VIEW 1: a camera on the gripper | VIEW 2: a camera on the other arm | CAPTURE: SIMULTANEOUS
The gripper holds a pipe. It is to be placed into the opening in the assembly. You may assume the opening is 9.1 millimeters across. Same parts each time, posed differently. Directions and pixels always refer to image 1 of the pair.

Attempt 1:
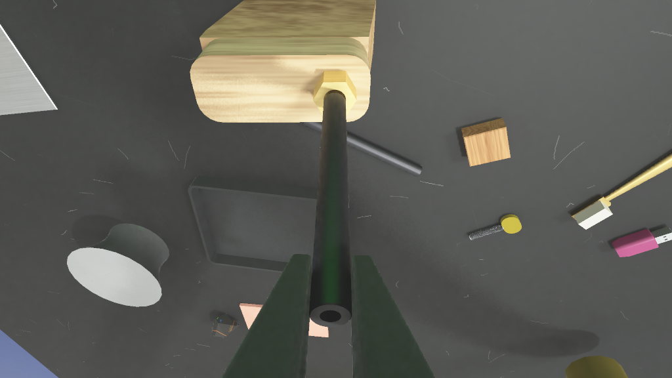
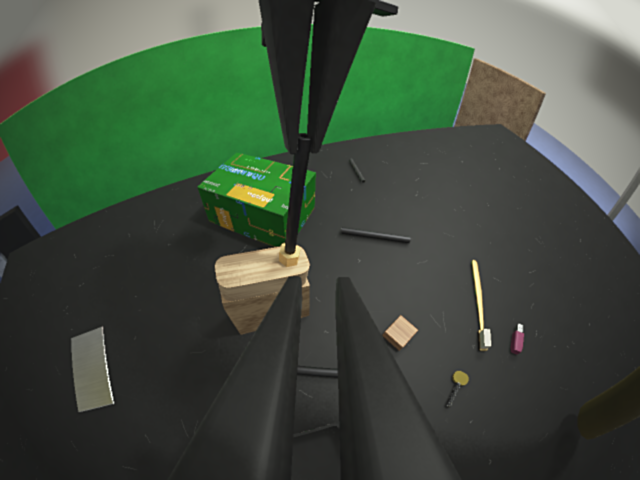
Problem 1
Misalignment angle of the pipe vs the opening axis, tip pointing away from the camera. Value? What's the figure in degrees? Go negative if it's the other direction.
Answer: 0

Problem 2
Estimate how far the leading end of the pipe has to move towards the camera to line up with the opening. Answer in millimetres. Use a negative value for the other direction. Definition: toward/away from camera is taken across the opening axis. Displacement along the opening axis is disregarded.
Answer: -0.1

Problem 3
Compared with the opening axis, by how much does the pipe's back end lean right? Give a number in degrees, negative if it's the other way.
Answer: 0
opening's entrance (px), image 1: (334, 100)
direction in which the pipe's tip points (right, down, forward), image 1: [0.01, -0.64, 0.77]

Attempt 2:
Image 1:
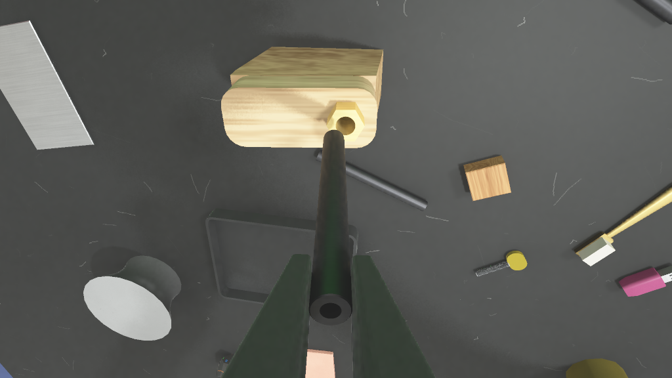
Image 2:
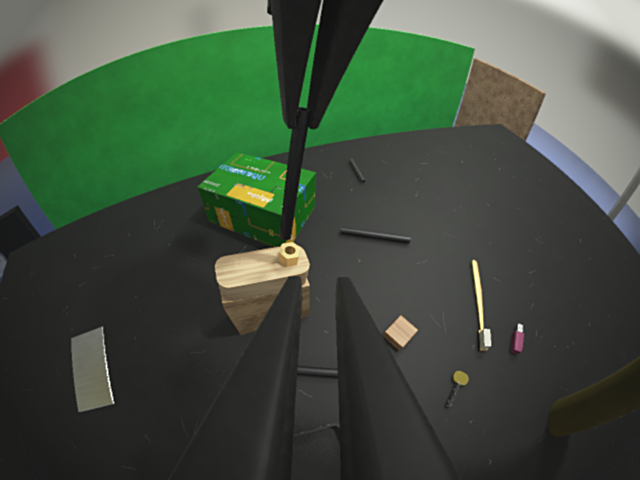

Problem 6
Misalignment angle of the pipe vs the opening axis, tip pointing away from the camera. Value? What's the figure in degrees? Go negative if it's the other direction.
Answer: 3

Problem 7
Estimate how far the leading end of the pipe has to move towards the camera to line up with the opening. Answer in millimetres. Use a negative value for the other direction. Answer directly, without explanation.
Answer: -0.3

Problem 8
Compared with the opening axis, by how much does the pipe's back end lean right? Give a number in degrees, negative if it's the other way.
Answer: 2
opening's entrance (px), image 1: (345, 126)
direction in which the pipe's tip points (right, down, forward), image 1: [0.00, -0.48, 0.88]

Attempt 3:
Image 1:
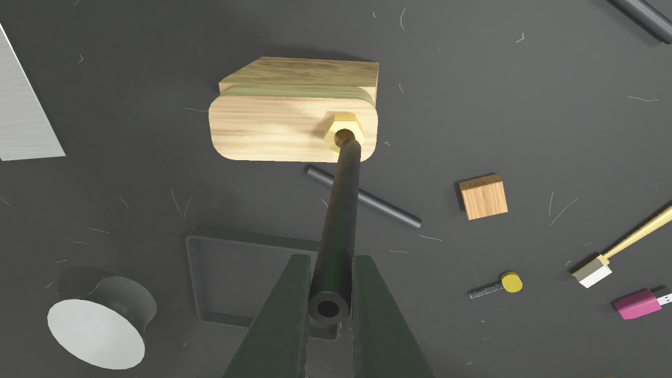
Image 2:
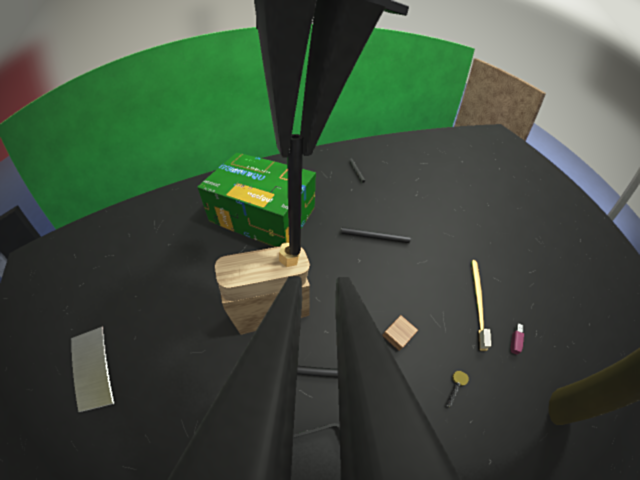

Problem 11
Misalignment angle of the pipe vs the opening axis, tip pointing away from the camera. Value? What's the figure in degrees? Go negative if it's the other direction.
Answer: 3

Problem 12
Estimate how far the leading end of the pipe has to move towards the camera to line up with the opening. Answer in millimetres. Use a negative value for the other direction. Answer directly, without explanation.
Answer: 3.9

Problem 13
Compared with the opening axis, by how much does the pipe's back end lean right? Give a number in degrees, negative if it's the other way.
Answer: -4
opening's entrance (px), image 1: (344, 138)
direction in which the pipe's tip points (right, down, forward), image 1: [0.08, -0.44, 0.90]

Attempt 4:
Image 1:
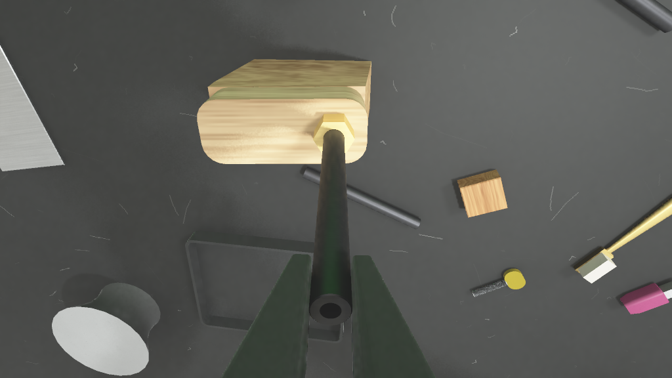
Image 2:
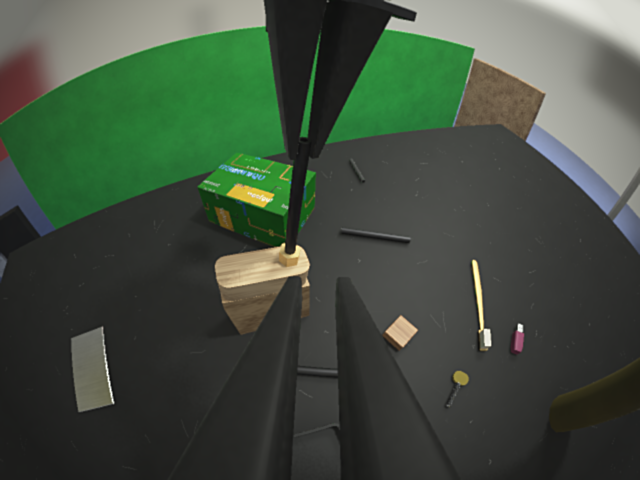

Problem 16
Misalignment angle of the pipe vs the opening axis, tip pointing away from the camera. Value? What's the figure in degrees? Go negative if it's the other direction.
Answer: 0

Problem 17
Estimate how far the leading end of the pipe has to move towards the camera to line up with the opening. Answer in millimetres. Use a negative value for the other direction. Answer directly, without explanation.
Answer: 0.0

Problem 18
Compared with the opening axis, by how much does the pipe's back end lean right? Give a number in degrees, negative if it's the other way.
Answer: 0
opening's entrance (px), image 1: (333, 139)
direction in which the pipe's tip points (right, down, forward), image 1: [0.00, -0.48, 0.88]

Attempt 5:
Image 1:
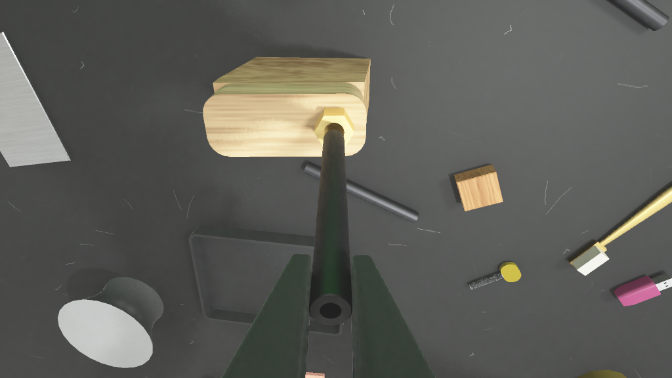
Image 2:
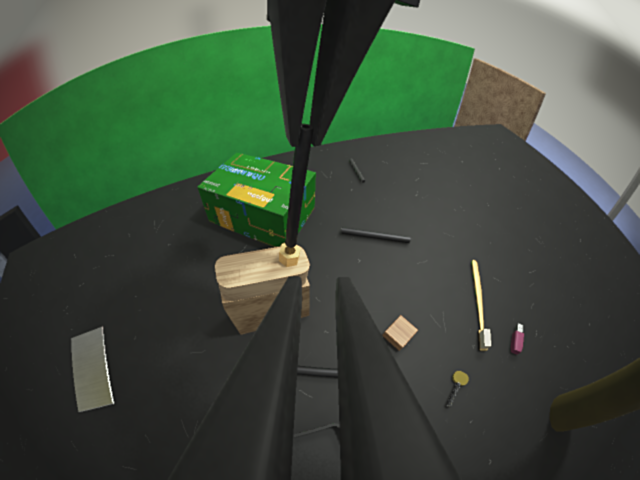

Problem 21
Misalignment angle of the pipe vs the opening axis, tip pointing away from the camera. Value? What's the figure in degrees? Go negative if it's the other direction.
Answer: 0

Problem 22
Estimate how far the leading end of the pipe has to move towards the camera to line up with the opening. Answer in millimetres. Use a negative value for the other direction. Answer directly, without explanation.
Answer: 0.1

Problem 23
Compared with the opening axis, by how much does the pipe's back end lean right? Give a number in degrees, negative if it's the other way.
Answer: 0
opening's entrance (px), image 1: (334, 132)
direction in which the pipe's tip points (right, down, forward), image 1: [0.00, -0.48, 0.88]
